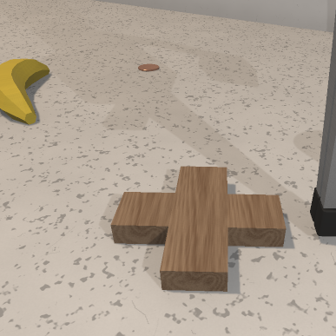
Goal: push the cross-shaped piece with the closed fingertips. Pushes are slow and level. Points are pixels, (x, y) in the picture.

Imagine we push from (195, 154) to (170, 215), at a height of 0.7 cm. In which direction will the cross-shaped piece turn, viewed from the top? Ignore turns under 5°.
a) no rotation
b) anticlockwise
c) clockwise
b

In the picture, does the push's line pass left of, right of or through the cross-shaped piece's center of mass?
Left of it

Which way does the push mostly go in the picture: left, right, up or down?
down
